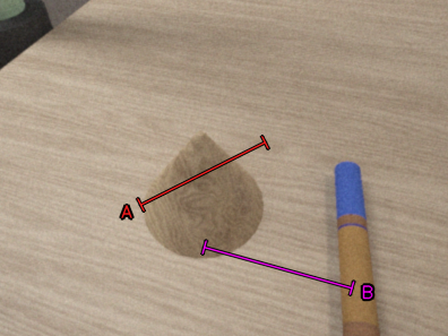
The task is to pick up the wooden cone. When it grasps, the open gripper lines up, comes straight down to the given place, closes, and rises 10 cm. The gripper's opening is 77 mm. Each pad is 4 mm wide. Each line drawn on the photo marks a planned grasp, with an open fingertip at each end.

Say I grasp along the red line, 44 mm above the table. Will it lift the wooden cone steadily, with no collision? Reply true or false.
false
